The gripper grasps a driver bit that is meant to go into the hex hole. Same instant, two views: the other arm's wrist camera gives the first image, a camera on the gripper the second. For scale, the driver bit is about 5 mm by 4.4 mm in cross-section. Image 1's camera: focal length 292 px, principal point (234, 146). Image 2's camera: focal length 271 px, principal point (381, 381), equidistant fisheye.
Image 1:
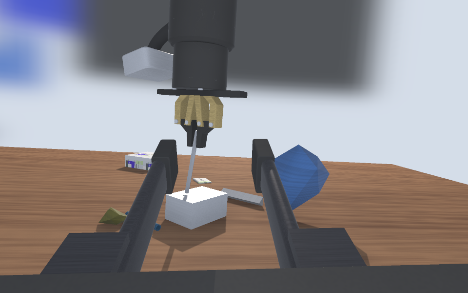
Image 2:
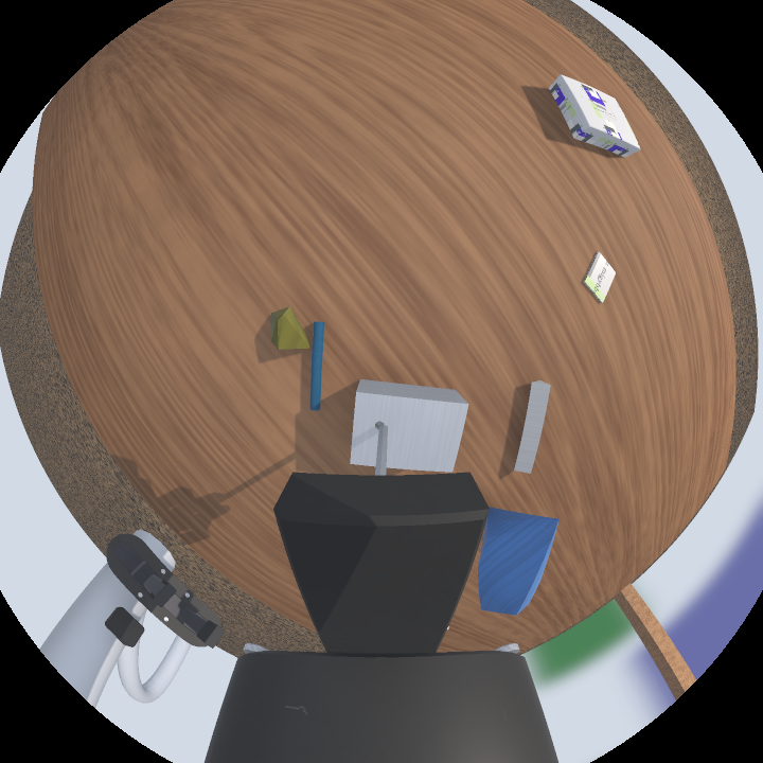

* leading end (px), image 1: (186, 192)
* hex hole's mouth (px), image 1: (185, 195)
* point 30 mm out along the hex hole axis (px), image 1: (186, 169)
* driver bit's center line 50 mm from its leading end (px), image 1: (193, 151)
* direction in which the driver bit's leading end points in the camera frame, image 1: [-0.20, 0.95, 0.24]
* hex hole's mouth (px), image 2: (379, 425)
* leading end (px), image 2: (383, 428)
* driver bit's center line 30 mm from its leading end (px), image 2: (381, 467)
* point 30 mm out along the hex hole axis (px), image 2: (379, 453)
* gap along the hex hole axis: 3 mm
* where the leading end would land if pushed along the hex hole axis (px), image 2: (383, 425)
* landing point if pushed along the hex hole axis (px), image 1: (186, 195)

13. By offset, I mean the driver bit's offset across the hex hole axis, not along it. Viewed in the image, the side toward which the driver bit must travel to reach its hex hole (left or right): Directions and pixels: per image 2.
Left

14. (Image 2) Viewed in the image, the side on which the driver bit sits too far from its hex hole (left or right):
Right

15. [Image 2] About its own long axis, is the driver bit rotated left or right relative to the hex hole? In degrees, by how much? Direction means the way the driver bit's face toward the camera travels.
Unclear from this view: probably between 14.0° left and 15.0° right. I'd look again from closer, or from another side.

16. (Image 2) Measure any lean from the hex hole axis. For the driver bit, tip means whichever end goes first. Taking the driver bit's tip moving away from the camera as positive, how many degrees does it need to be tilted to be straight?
10.2°
